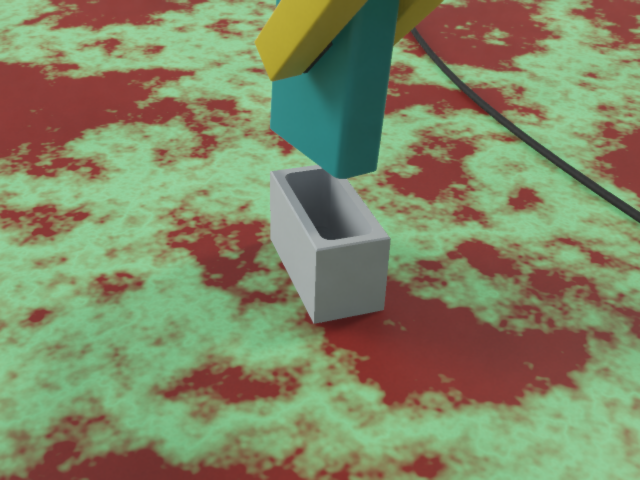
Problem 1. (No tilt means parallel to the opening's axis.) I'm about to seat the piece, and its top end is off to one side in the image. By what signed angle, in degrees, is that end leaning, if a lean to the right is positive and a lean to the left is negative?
3°
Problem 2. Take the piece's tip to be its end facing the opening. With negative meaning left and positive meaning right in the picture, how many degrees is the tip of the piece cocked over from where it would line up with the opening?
-3°
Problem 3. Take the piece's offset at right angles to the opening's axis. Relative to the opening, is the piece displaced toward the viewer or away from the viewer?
Away from the viewer
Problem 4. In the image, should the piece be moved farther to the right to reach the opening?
Yes
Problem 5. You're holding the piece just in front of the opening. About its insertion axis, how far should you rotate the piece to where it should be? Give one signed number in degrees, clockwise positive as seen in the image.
+15°
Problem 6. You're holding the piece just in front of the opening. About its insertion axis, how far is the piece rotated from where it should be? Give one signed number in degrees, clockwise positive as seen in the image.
-15°
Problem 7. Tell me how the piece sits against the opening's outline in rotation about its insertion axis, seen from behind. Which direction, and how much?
Counterclockwise, 15 degrees
